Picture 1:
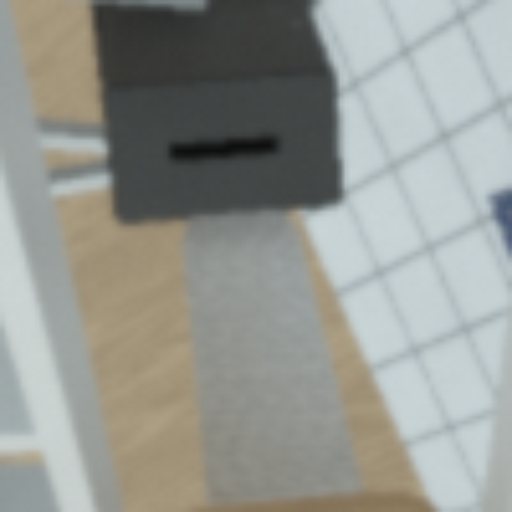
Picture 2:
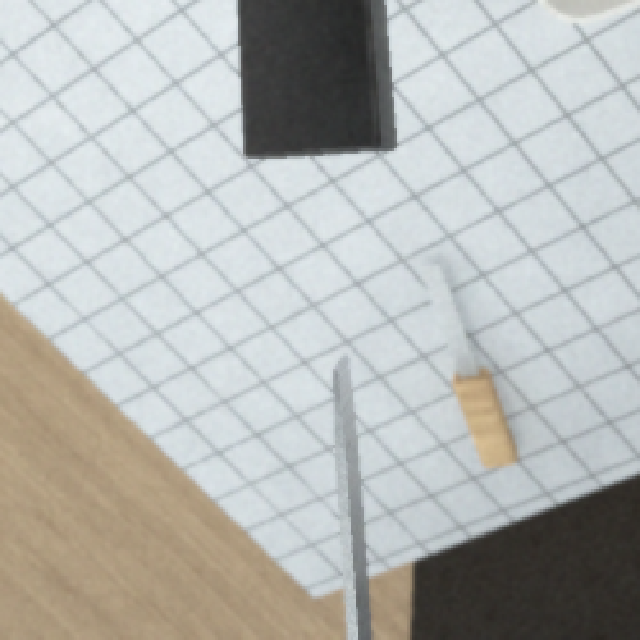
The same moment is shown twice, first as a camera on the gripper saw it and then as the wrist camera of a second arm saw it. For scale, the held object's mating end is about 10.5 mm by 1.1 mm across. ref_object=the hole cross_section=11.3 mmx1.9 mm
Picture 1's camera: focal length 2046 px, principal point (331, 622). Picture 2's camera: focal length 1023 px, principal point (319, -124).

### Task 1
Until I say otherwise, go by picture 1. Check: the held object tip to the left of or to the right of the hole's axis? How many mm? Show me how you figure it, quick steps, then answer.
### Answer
Tip at (236, 215), hole at (224, 148)
Gap along the axis ≈ 21.9 mm
Pushed straight in, it lands at (224, 148)
Its miss has a component of 0.2 px right
Scale that way ≈ 9.71 px/mm
Offset = 0.2 / 9.71 = 0.0 mm
Answer: 0.0 mm
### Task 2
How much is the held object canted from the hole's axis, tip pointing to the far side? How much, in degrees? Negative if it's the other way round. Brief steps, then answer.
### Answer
Tip at (236, 215)
50 mm back along its center line: (273, 430)
If it were straight, that would be at (274, 433)
The difference has a component of 3.7 px to the near side
At about 12.62 px/mm, that's 3.7 / 12.62 = 0.3 mm
Its rear end leans asin(0.3 / 50) = 0° that way
Answer: 0
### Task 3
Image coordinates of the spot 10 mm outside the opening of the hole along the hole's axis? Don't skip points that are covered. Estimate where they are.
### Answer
(229, 178)
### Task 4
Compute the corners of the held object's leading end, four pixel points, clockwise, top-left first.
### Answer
(188, 216), (283, 209), (283, 214), (189, 222)
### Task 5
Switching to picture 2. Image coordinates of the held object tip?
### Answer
(340, 361)
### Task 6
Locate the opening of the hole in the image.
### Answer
(327, 154)
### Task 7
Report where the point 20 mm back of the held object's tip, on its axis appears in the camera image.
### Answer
(355, 572)
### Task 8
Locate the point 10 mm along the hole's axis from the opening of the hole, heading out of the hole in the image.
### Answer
(333, 246)
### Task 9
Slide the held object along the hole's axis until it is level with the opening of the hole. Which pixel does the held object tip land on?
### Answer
(327, 154)
